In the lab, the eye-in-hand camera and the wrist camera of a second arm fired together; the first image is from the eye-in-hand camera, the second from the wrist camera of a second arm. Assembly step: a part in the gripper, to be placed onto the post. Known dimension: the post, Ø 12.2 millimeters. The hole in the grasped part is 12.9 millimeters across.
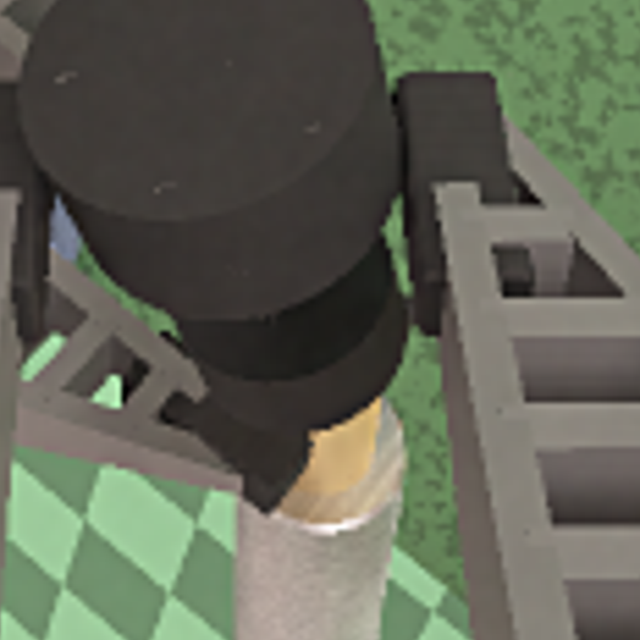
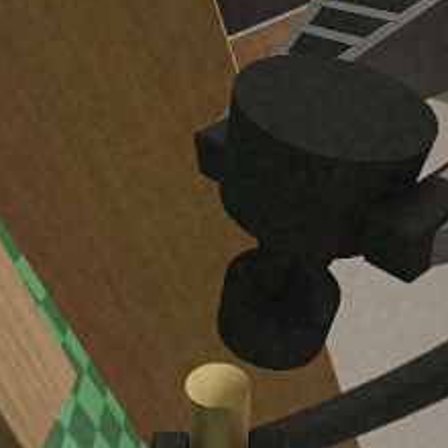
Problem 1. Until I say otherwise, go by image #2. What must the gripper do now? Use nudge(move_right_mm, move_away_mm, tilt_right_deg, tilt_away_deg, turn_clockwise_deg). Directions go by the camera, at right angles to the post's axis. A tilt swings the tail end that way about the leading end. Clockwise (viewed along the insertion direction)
nudge(-9.4, -3.2, -8, 9, 0)

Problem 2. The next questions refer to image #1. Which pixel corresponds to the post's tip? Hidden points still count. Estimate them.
(331, 302)

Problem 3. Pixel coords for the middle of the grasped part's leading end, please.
(300, 332)

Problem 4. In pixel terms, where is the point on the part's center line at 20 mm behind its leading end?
(255, 218)

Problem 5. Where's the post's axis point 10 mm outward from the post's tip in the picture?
(335, 249)

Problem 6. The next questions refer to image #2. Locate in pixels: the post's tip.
(218, 384)

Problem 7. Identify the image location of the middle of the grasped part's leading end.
(270, 328)

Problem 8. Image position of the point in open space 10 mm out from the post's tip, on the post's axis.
(217, 343)

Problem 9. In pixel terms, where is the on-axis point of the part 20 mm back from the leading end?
(296, 240)

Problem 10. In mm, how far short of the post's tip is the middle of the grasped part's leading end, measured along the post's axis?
11 mm

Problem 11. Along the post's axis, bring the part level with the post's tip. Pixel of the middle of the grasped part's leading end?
(267, 374)

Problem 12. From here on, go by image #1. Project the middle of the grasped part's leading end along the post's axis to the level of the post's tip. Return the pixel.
(297, 388)

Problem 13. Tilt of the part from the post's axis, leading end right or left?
right

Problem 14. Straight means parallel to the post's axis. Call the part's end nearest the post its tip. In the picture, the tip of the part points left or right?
right
